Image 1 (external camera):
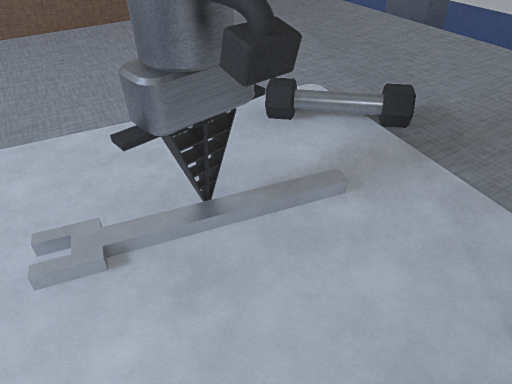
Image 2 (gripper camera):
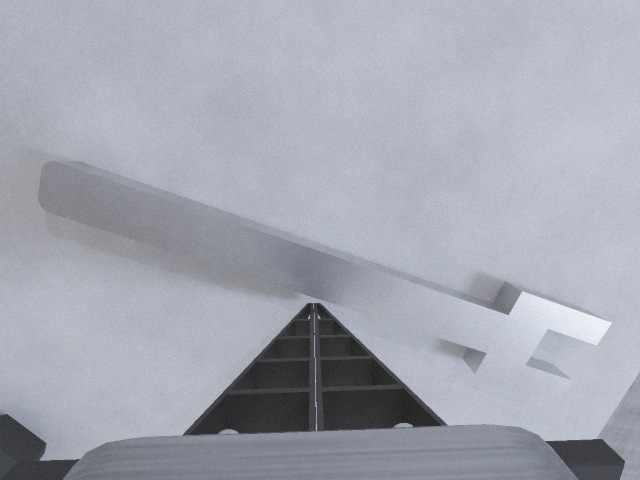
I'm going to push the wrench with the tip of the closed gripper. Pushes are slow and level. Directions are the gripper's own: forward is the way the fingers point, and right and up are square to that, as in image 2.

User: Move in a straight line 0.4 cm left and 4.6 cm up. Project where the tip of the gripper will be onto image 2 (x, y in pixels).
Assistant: (302, 214)

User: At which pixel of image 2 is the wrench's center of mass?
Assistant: (364, 285)

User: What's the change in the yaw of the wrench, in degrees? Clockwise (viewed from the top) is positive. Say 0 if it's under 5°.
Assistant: 16

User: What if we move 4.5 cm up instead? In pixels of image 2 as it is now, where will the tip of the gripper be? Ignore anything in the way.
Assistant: (312, 217)

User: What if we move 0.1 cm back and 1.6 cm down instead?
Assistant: (314, 339)
